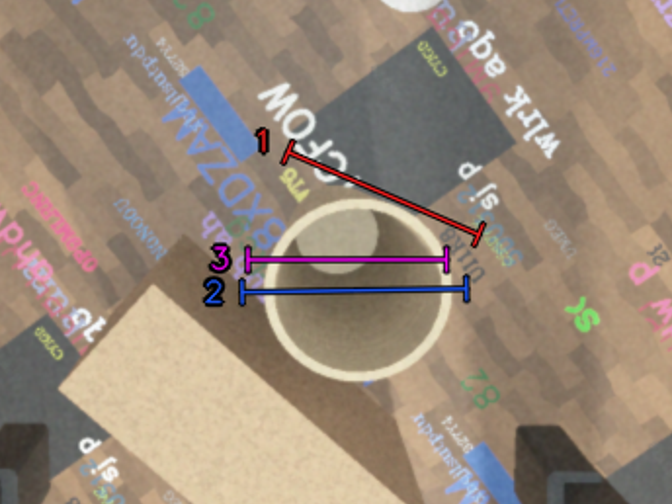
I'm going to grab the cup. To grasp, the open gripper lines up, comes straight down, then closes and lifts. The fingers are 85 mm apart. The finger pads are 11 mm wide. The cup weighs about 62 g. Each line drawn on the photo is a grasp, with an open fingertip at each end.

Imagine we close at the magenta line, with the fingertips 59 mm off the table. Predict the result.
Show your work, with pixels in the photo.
Open fingertips: [247, 259] and [446, 259]
Way in: clear.
The fingers overlap it by 41 mm from their tips.
Width at the pads: 63 mm
Once gripped, the pads press on it about 5° from head-on.
Weight: about 62 g
Center of mass: [344, 255], 2 mm horizontally from the middle of where it's gripped
The pads can hold that.
Answer: It's held firmly, and lifts cleanly.
